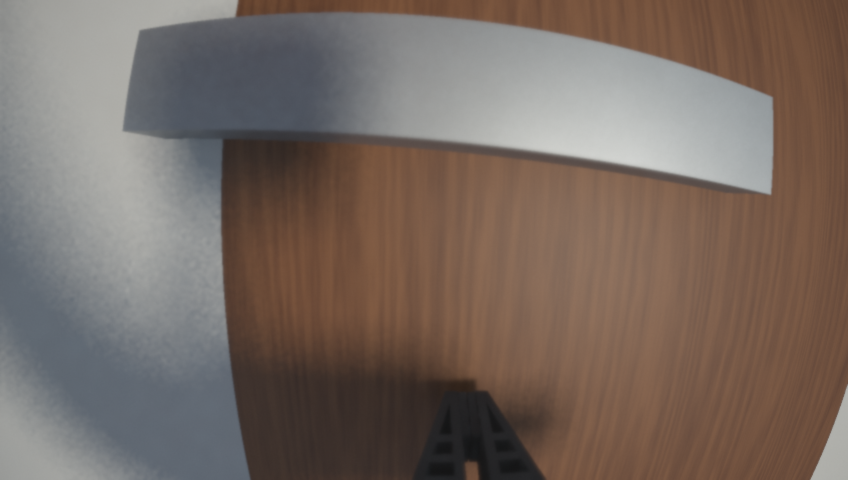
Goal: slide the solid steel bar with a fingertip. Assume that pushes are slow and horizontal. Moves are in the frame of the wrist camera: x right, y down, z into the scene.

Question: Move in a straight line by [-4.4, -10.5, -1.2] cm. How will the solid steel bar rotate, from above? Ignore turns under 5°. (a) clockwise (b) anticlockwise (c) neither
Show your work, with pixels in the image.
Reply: The push goes from [465, 405] to [297, 3].
In the image, it goes mostly up.
The center of mass is at [466, 90]. Projected to the push's height, it's at [464, 96].
The push's line passes left of the center of mass.
Pushing up, left of the center of mass, turns it clockwise.
Answer: a

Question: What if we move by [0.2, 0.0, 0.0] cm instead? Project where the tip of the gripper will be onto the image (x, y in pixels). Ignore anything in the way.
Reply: [473, 404]
